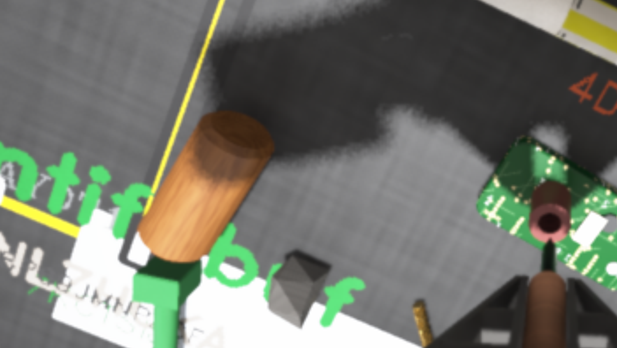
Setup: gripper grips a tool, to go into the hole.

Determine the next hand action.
It's lined up and straight, so guide it straight in.
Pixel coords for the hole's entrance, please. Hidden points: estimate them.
(549, 223)
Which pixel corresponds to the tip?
(550, 238)
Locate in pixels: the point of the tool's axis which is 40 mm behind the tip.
(544, 338)
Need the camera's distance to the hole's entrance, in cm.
17.8 cm
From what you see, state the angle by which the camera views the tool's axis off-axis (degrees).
29.6°
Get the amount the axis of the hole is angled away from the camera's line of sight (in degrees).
28.3°
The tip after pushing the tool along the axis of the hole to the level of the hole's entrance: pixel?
(551, 222)
